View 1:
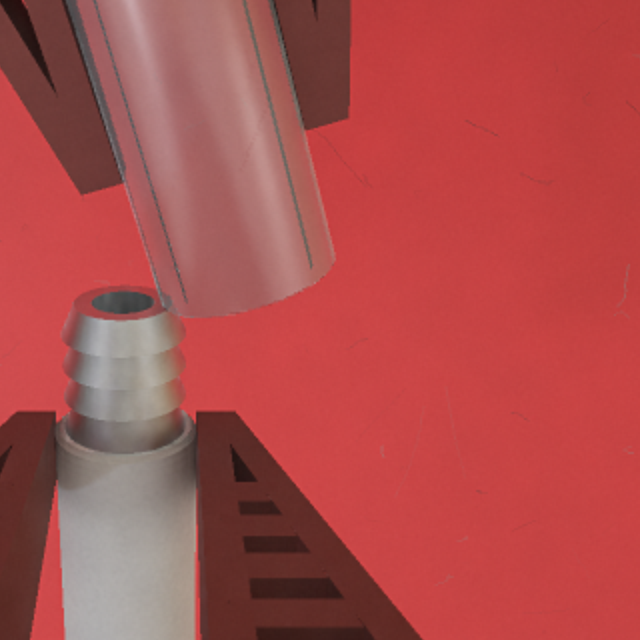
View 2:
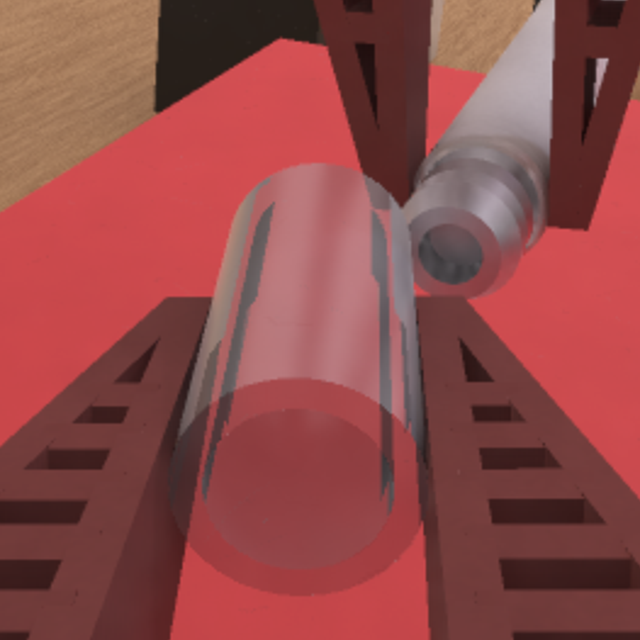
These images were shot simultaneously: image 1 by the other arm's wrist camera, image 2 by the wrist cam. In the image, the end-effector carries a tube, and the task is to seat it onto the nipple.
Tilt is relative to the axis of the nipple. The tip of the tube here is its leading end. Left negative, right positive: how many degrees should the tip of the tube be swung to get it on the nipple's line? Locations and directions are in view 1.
-16.3°

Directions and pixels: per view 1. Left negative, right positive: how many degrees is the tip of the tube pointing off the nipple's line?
16.3°

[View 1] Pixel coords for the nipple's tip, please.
[123, 302]

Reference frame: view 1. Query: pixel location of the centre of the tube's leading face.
[247, 279]

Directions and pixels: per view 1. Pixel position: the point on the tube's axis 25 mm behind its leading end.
[184, 52]

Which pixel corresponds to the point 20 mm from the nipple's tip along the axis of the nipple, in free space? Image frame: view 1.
[119, 120]

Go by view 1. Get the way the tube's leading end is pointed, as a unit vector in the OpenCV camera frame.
[0.28, 0.89, 0.36]

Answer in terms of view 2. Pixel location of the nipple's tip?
[450, 254]

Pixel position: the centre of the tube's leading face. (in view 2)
[320, 247]

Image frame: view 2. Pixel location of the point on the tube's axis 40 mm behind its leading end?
[301, 459]

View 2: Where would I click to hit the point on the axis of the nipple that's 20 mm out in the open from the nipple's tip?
[401, 339]

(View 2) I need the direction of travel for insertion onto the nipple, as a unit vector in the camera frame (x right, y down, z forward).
[0.30, -0.36, 0.88]

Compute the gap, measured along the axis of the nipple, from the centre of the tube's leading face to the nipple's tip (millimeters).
3 mm

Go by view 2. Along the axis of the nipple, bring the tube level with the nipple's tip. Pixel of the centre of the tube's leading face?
[328, 237]

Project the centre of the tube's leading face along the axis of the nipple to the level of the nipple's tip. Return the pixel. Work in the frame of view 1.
[247, 303]
